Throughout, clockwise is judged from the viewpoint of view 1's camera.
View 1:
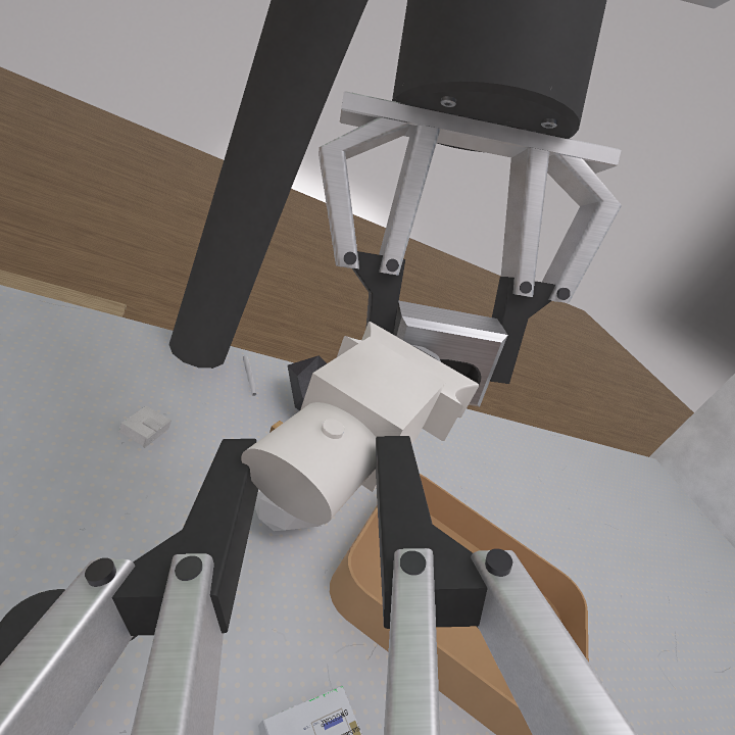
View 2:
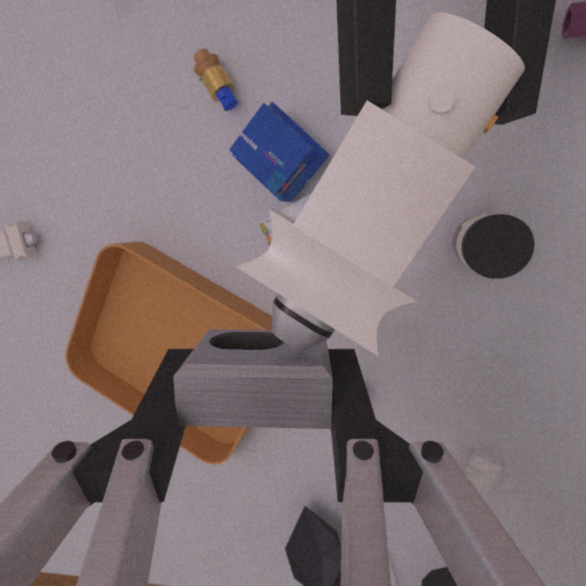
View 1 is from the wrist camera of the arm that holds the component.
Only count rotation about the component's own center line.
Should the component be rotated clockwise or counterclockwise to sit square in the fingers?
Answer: Counterclockwise
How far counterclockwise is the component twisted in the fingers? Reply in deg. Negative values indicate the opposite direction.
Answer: -21
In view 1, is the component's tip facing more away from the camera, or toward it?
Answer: Away
